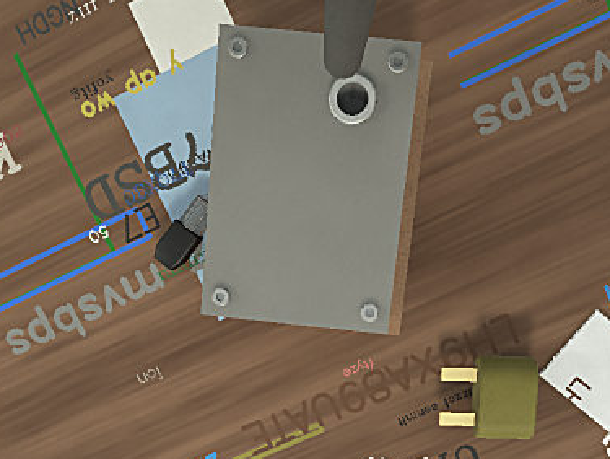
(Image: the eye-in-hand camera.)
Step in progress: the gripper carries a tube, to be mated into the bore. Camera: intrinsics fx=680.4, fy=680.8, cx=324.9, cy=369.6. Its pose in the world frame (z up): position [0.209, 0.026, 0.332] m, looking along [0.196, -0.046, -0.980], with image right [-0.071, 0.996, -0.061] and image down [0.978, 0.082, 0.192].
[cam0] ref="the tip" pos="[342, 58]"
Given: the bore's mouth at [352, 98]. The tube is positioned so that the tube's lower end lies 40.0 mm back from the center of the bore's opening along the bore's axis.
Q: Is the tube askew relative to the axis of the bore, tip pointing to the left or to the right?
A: Left
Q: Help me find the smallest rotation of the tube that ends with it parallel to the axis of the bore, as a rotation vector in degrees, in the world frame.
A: [4, 1, 0]
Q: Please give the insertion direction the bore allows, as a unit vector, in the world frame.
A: [0.00, 0.00, -1.00]
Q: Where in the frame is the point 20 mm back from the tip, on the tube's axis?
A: [347, 26]
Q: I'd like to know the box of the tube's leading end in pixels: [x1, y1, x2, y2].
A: [323, 37, 362, 78]
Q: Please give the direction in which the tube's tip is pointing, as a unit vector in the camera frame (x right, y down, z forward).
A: [-0.01, -0.18, 0.98]
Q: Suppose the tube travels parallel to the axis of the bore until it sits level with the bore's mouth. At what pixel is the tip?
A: [348, 98]
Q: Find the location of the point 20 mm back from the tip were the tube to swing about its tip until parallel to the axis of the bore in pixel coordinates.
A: [338, 27]
